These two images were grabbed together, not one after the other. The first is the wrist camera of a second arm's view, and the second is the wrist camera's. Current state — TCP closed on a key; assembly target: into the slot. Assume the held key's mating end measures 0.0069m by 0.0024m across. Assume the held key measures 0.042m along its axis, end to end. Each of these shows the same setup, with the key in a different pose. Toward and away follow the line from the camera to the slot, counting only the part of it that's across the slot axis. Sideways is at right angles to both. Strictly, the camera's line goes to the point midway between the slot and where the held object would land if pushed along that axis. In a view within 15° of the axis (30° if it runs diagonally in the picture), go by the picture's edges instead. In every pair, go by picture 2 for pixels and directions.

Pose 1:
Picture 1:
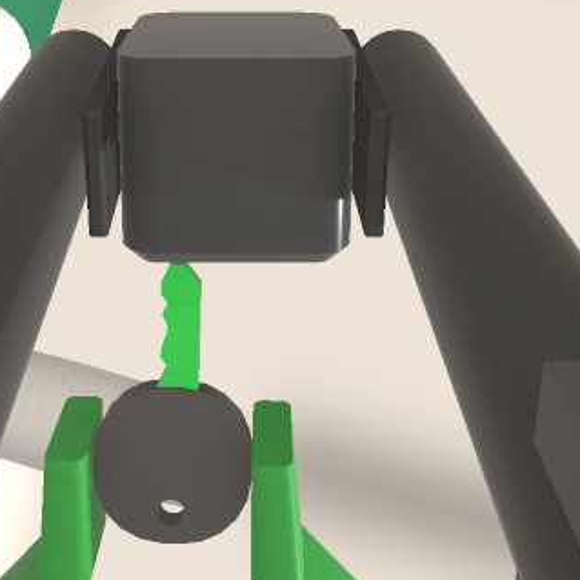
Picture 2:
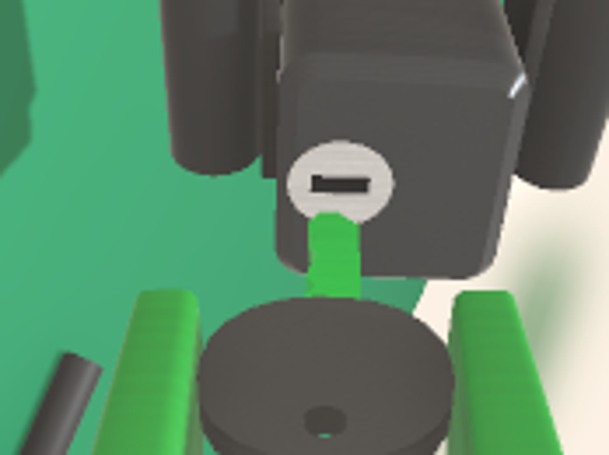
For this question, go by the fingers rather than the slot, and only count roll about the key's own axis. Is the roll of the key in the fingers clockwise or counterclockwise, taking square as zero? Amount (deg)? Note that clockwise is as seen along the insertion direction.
Clockwise, 0.1°
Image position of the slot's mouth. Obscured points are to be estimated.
(340, 185)
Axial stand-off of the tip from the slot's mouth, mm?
7.0 mm

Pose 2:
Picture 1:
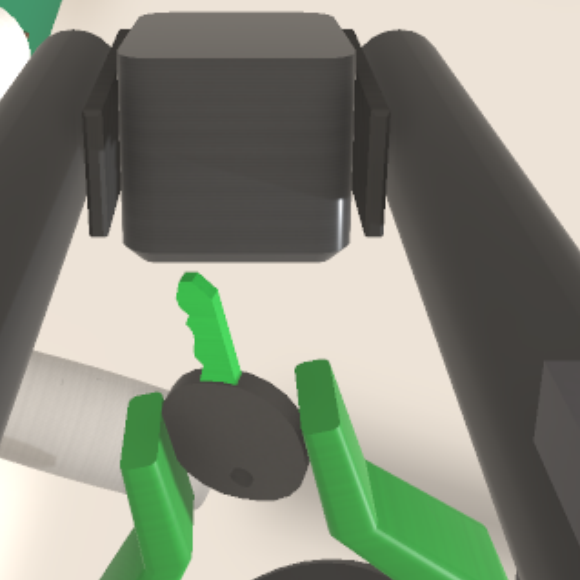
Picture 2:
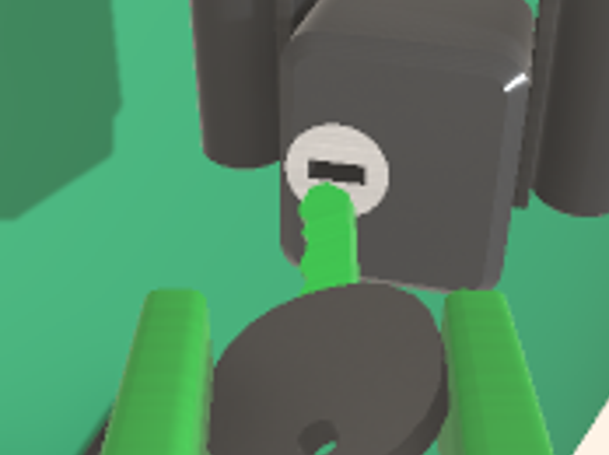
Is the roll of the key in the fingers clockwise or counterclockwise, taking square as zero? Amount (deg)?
Counterclockwise, 21.6°
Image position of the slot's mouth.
(336, 172)
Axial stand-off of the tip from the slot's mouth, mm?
8.4 mm
